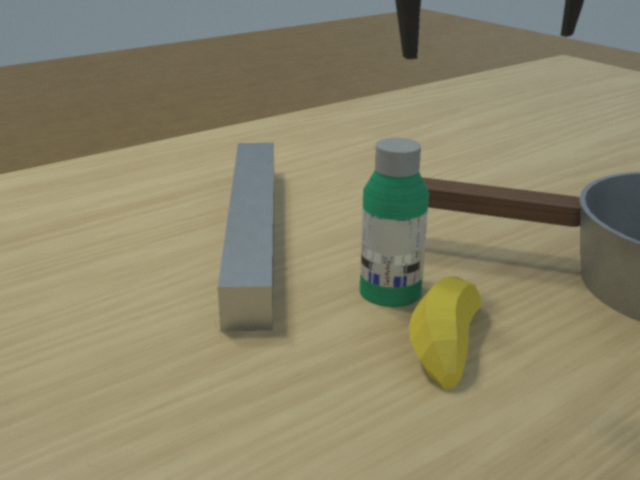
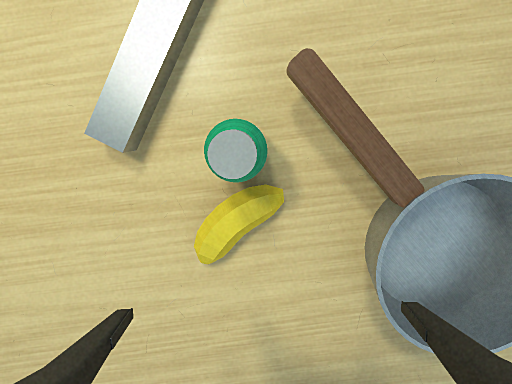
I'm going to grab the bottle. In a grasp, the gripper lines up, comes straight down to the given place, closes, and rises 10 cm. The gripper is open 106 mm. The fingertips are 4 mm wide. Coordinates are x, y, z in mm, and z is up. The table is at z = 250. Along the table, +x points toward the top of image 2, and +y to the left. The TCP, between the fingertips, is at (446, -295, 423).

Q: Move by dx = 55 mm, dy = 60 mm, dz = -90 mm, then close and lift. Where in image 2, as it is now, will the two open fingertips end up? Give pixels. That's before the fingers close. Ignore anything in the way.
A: (83, 155) and (252, 150)

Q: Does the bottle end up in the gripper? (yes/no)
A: no
